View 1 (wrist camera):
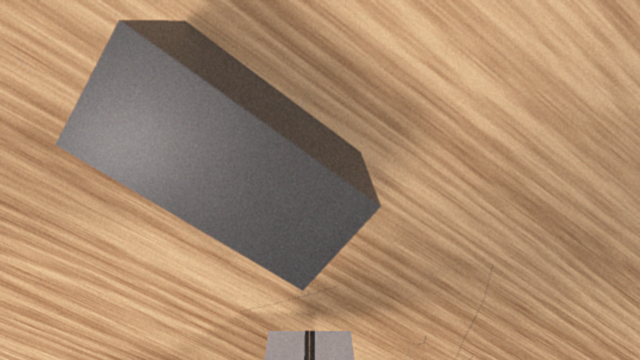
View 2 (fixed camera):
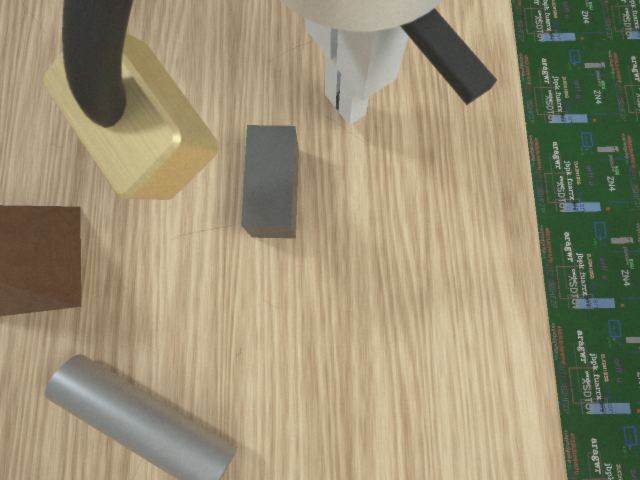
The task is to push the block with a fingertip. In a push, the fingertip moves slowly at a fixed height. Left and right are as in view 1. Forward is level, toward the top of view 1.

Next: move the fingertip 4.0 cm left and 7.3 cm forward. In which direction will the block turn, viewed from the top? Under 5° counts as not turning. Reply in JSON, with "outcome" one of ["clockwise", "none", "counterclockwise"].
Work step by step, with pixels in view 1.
The push goes from (309, 344) to (118, 93).
In view 1, it goes mostly up.
The center of mass is at (241, 149).
The push's line passes left of the center of mass.
Pushing up, left of the center of mass, turns it clockwise.
Answer: {"outcome": "clockwise"}

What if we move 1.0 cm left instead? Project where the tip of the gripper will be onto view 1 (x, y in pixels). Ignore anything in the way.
(273, 345)

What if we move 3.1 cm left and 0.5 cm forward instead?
(201, 333)
